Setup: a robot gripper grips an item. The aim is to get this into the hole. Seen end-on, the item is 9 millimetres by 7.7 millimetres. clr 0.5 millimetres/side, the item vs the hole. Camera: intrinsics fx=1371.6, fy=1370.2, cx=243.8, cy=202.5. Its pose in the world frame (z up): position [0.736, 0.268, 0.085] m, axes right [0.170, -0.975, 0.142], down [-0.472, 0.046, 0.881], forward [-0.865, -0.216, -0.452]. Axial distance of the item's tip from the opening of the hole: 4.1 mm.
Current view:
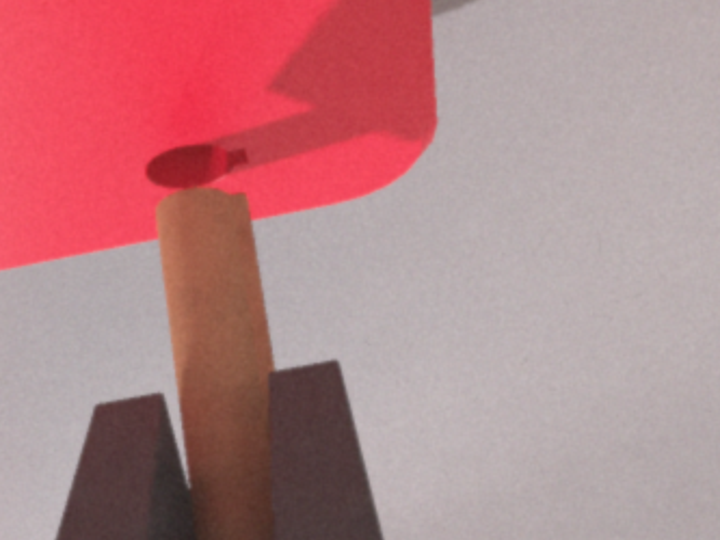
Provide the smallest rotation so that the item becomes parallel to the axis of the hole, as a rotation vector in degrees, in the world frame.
[0, 0, 0]

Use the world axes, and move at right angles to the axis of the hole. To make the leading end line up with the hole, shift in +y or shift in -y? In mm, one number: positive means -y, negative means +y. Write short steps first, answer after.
Move right ≈ 0.1 mm, along [0.20, -0.98, 0.00]
Move away from the camera ≈ 0.0 mm, along [-0.98, -0.20, 0.00]
y: 0.1 × -0.98 + 0.0 × -0.2 = -0.1 mm
So: 0.1

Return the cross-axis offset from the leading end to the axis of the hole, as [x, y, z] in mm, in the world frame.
[0.0, -0.1, 0.0]

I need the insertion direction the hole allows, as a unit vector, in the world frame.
[0.00, 0.00, -1.00]

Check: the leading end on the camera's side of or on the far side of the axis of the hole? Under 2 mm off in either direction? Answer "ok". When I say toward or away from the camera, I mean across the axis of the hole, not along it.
ok

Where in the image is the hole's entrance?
(190, 167)

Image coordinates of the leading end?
(194, 204)

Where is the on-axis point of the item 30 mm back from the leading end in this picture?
(237, 510)

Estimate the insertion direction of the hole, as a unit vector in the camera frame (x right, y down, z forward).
[-0.14, -0.88, 0.45]

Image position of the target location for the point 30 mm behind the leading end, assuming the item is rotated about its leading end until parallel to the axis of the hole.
(238, 510)

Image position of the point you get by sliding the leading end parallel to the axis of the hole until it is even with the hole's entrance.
(189, 167)
